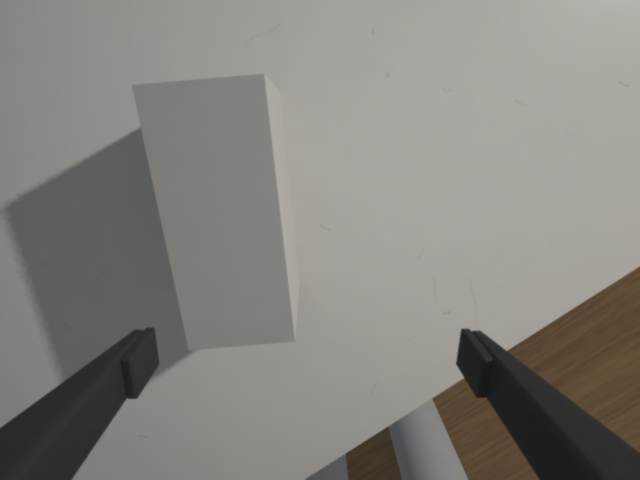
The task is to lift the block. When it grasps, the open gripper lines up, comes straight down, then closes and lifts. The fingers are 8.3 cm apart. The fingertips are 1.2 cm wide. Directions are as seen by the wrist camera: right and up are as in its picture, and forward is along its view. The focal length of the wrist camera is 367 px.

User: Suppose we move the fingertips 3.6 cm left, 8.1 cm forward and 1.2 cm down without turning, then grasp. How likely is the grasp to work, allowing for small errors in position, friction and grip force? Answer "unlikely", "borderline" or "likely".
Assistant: borderline

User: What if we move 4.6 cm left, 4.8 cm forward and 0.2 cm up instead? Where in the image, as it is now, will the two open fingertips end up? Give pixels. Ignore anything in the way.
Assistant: [96, 306] and [301, 307]

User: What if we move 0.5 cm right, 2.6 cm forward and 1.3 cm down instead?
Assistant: [204, 362] and [442, 362]
